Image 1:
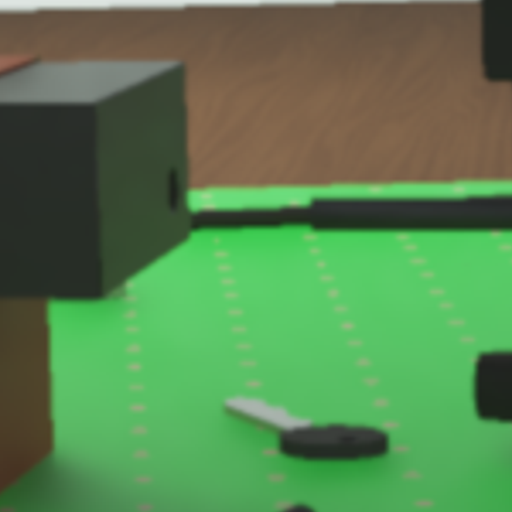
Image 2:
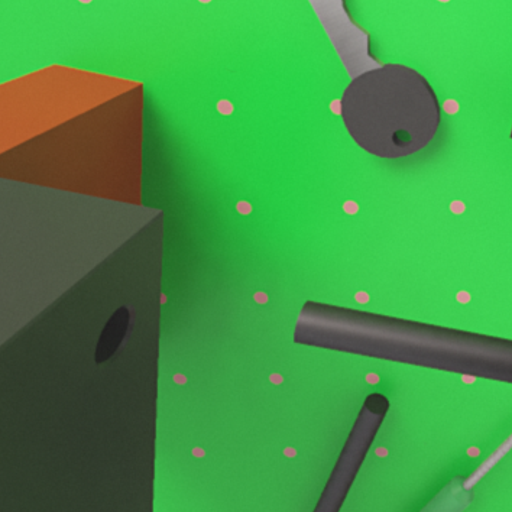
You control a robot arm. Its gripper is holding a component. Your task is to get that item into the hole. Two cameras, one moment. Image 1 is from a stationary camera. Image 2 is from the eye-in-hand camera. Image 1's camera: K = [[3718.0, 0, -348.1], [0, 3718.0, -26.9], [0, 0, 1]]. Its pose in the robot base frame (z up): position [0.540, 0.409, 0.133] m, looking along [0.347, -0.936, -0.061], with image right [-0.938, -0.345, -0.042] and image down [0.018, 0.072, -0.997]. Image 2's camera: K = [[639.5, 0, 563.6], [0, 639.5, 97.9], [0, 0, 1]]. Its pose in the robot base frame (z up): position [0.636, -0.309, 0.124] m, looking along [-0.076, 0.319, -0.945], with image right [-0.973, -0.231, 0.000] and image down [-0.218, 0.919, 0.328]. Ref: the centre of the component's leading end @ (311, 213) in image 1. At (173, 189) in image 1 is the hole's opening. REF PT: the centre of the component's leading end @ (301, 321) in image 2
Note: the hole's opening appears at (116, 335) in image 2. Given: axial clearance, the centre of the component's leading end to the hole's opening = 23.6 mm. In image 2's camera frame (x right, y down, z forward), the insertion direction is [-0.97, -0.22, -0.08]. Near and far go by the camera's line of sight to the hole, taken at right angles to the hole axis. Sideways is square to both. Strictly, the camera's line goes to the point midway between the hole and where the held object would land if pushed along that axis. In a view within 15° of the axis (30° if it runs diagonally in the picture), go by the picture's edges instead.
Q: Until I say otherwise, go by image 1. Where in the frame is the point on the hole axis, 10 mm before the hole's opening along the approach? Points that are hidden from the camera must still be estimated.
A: (229, 190)
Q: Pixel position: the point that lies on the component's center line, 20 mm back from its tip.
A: (426, 214)
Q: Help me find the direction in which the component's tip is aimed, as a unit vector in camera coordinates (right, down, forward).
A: [-0.94, 0.02, 0.35]
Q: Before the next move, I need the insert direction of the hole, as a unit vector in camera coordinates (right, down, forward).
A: [-0.94, 0.02, 0.35]
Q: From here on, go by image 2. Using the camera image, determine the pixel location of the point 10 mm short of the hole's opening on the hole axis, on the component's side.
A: (188, 348)
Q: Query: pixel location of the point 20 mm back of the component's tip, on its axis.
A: (435, 346)
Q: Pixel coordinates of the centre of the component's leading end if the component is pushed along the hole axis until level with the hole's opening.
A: (137, 290)
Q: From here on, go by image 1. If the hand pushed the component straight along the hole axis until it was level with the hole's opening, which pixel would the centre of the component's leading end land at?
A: (179, 213)
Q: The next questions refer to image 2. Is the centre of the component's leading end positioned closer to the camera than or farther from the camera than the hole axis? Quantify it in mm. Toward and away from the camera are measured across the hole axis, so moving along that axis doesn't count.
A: 1 mm farther
